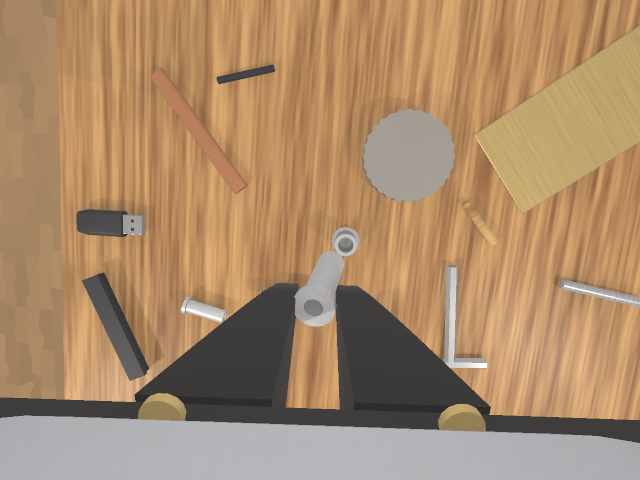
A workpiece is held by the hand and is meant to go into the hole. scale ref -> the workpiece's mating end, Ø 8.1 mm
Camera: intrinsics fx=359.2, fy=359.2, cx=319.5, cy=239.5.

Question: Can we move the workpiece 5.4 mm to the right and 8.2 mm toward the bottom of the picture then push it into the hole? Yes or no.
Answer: No. Swing the workpiece's back end 8° to the right and 14° toward the top of the picture, pivoting on its tip. Then make that move, and push it straight in.
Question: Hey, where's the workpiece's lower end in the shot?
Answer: (331, 262)
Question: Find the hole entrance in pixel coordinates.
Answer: (345, 245)
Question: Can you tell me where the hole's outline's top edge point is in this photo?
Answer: (345, 238)
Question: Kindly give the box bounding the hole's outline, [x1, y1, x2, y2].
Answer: [338, 238, 353, 252]
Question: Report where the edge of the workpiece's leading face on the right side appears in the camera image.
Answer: (344, 263)
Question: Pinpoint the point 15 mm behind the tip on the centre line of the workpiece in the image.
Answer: (322, 286)
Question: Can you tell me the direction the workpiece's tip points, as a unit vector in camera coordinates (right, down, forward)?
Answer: [0.20, -0.37, 0.91]
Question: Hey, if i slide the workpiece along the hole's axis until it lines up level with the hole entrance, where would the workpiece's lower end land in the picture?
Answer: (336, 230)
